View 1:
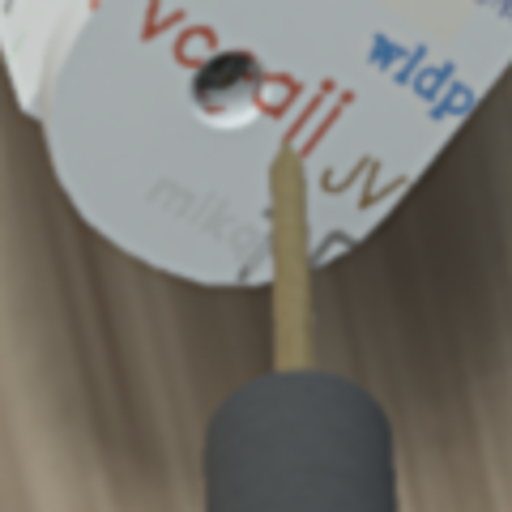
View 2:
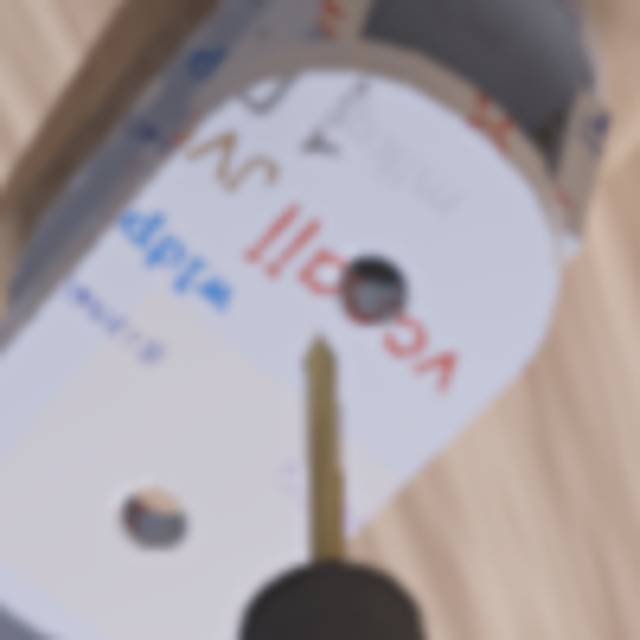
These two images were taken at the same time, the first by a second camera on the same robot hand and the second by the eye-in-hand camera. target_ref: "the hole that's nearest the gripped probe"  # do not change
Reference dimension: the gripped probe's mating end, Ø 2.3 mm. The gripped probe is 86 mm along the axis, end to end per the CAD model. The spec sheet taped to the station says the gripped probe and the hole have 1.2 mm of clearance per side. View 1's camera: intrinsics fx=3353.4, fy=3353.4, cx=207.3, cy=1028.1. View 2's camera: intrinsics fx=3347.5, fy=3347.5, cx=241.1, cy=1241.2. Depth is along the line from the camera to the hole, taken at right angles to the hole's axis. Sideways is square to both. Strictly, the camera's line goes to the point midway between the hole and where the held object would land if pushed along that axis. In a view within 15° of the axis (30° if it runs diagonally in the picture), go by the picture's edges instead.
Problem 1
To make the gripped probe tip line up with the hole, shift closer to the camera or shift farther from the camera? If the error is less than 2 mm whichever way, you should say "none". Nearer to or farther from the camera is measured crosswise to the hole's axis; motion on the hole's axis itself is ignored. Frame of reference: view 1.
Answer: none

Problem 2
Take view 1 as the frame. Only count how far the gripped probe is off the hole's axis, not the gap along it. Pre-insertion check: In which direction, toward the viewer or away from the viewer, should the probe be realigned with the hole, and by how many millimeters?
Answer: Toward the viewer, 1.3 mm
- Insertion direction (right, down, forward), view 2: [0.19, -0.73, 0.66]
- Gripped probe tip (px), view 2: (319, 332)
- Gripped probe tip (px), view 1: (286, 141)
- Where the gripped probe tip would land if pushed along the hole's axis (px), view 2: (336, 279)
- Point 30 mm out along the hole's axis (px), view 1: (336, 341)
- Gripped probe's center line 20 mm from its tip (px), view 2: (326, 511)
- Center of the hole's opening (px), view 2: (371, 289)
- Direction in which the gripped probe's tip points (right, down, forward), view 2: [-0.01, -0.72, 0.69]
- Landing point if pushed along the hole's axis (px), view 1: (264, 91)
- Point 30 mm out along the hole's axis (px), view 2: (286, 560)

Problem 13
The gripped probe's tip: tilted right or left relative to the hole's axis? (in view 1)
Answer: Right

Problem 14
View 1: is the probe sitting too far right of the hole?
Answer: yes

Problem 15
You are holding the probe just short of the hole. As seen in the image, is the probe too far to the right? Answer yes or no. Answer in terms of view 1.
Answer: Yes
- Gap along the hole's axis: 6.4 mm
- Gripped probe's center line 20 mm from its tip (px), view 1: (293, 321)
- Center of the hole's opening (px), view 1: (230, 89)
